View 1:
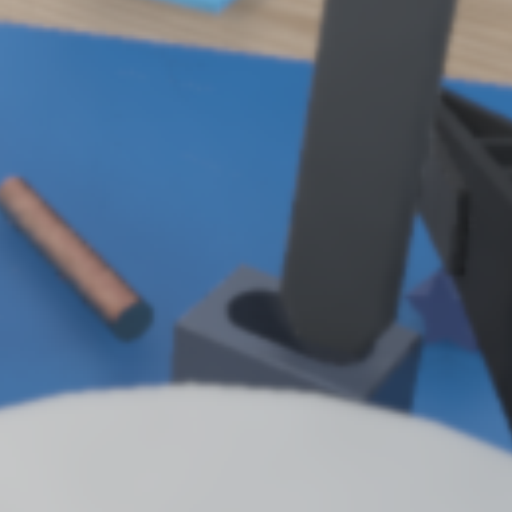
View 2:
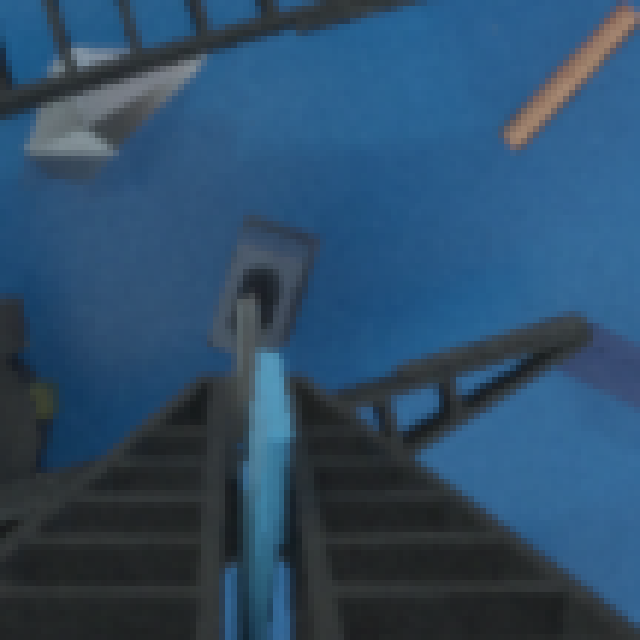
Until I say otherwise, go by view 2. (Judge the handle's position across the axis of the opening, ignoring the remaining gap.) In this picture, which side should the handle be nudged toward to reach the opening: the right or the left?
It should be nudged toward the right.
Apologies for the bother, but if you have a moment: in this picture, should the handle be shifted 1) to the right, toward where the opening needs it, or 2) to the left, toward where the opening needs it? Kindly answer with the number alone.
1
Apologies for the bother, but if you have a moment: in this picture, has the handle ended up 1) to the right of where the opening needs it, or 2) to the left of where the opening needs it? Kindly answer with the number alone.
2
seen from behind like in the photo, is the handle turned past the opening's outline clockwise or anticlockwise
anticlockwise
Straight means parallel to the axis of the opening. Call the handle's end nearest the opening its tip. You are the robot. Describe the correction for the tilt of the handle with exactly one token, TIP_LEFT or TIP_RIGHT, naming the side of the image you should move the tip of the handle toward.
TIP_RIGHT
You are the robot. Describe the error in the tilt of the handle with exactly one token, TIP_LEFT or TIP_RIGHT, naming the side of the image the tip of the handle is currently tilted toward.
TIP_LEFT
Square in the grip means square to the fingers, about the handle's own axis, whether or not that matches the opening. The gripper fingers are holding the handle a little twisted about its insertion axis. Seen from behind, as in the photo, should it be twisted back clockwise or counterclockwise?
Counterclockwise
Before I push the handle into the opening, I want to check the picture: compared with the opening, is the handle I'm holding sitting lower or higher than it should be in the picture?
lower
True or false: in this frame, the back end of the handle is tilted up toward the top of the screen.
False
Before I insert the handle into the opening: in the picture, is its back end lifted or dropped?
Dropped
